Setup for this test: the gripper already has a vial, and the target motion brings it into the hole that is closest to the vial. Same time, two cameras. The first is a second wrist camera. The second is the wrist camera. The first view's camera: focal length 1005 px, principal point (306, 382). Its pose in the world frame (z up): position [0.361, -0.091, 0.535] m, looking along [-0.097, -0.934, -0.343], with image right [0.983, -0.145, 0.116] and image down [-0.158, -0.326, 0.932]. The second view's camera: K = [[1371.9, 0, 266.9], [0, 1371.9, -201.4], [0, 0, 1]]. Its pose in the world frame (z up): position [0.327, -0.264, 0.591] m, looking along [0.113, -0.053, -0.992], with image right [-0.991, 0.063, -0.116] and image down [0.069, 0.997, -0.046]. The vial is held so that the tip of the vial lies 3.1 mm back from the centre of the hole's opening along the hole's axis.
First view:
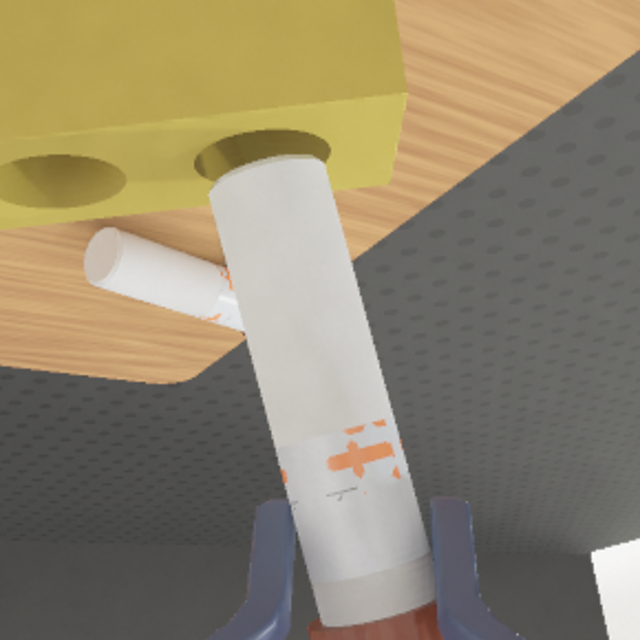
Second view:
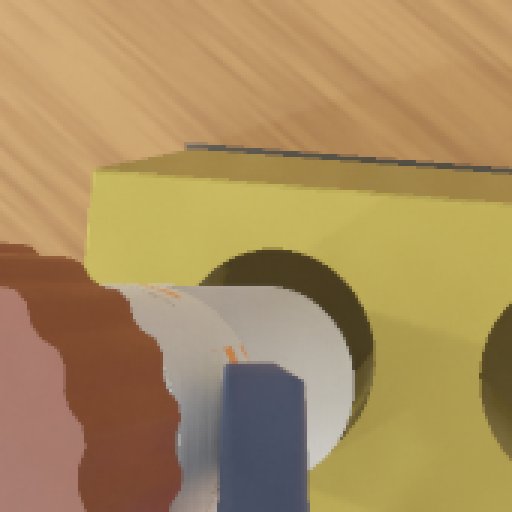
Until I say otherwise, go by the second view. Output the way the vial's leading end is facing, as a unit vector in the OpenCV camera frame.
[0.24, 0.33, 0.92]

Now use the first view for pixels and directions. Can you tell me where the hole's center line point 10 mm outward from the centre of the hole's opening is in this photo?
(270, 224)

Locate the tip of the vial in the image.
(265, 174)

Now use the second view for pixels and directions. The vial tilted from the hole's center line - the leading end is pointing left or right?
right

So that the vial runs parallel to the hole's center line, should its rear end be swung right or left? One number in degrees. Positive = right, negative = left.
7.6

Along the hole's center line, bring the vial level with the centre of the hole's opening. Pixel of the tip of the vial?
(271, 374)

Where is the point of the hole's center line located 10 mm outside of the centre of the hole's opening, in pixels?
(263, 374)

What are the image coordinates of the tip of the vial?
(268, 380)

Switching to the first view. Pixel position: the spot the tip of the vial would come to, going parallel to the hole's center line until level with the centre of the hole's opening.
(262, 154)

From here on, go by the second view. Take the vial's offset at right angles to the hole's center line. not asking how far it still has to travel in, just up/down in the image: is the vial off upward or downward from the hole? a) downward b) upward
a

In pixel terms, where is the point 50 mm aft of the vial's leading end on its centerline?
(81, 429)

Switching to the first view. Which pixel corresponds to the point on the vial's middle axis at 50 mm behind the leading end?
(356, 514)

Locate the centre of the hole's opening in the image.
(262, 159)

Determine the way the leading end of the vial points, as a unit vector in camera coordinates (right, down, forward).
[-0.26, -0.96, 0.06]

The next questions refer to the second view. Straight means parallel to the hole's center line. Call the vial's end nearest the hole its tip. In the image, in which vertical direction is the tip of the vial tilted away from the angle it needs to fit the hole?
Down

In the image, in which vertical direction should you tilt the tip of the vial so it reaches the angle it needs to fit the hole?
Up

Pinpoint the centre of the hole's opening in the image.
(274, 354)

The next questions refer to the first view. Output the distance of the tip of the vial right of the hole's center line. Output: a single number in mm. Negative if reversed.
0
